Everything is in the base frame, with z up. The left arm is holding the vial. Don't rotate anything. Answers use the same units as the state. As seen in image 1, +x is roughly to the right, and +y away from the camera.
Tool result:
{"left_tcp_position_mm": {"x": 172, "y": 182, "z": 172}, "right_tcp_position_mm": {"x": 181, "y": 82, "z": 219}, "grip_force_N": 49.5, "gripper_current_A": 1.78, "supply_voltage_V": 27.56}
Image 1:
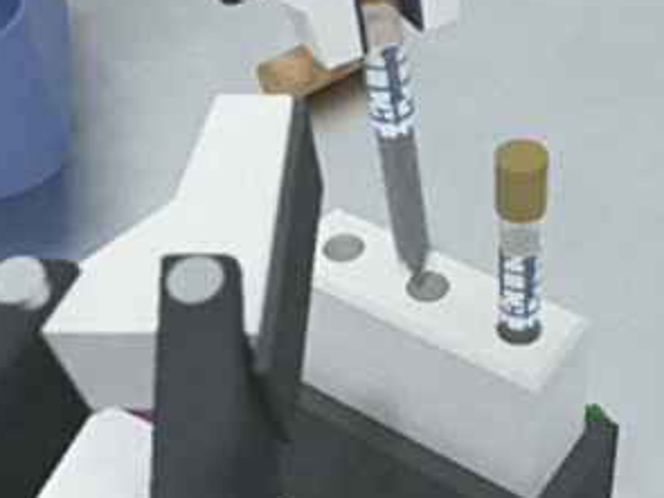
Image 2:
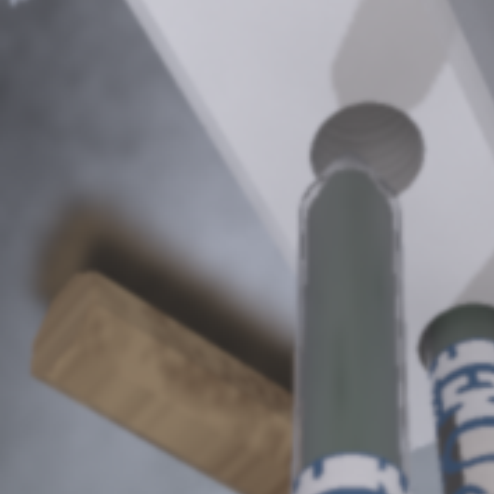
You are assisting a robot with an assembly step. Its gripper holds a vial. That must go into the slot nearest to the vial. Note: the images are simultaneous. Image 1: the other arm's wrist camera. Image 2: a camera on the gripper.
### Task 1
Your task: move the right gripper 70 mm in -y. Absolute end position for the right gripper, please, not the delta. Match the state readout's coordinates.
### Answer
{"x": 181, "y": 12, "z": 219}
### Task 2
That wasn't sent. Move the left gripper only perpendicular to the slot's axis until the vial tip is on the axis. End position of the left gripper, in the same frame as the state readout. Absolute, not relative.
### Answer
{"x": 174, "y": 181, "z": 172}
